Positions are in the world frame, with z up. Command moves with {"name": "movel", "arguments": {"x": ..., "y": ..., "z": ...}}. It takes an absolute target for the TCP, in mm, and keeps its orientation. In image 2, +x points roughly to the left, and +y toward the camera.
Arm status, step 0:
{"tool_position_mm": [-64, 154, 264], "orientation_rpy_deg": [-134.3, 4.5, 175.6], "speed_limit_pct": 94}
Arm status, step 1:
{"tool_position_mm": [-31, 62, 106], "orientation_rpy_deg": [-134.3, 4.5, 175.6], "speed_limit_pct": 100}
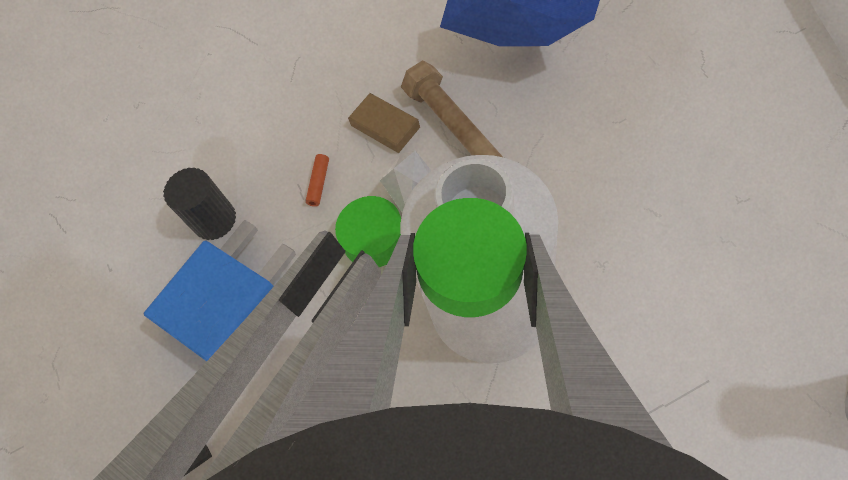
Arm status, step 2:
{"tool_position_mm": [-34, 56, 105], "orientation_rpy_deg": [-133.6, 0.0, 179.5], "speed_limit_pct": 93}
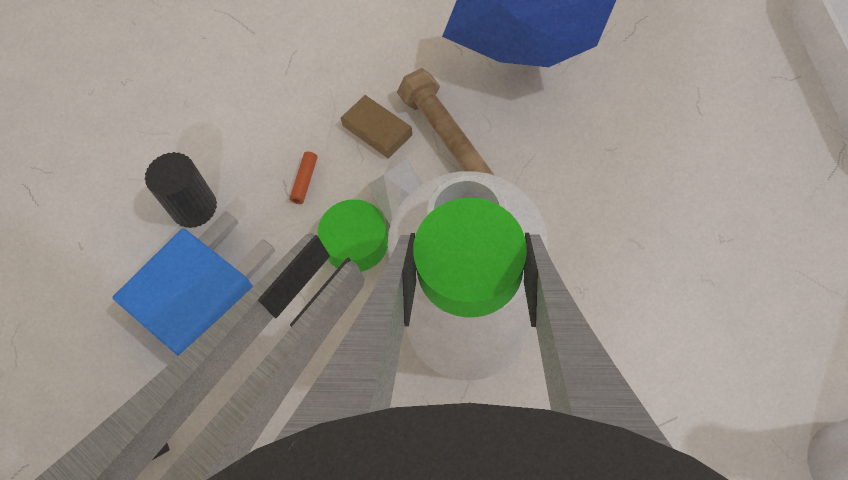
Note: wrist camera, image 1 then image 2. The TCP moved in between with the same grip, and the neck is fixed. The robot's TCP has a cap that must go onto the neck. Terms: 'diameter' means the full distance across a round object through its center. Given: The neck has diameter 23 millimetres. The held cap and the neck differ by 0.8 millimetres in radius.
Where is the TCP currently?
[-34, 56, 105]

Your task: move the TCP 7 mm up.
{"name": "movel", "arguments": {"x": -34, "y": 56, "z": 112}}

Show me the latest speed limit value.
93%

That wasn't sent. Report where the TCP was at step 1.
[-31, 62, 106]
